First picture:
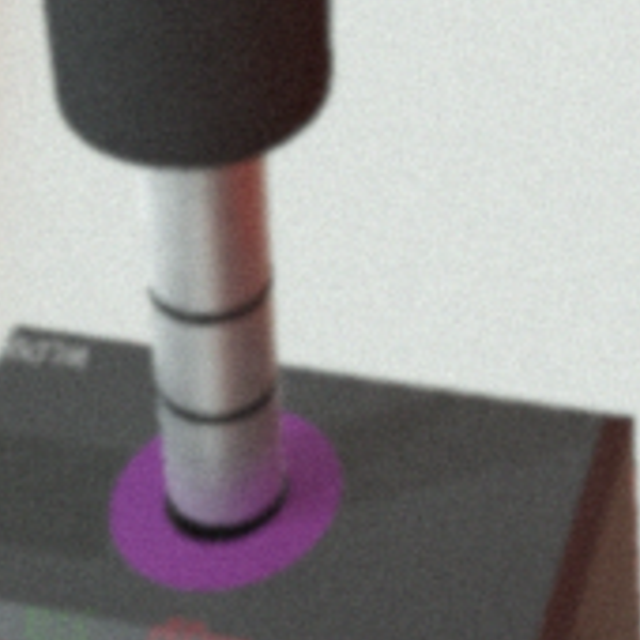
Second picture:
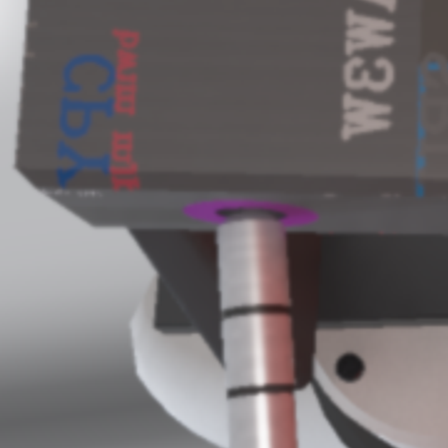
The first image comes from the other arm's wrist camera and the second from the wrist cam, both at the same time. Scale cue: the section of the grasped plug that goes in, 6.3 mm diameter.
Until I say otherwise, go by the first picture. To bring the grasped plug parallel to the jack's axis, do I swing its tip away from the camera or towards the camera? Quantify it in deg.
2.8° towards

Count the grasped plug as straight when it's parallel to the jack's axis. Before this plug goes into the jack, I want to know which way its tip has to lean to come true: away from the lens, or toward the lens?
Toward the lens

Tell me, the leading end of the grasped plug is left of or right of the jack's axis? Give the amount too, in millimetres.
0 mm

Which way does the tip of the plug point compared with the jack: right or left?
Left
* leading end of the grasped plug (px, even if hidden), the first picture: (227, 488)
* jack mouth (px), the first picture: (226, 494)
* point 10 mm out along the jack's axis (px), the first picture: (199, 371)
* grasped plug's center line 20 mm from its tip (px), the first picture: (207, 231)
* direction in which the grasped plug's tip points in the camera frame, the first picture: [-0.08, 0.80, 0.60]
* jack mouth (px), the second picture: (251, 213)
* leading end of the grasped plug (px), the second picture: (250, 217)
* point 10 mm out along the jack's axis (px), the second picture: (246, 316)
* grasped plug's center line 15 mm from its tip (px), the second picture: (259, 371)
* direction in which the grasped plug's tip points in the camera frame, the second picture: [-0.10, -0.98, 0.17]
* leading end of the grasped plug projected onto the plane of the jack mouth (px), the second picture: (251, 213)
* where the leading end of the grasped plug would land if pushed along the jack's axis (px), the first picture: (228, 492)

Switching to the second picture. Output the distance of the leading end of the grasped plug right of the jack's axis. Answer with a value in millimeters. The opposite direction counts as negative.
0
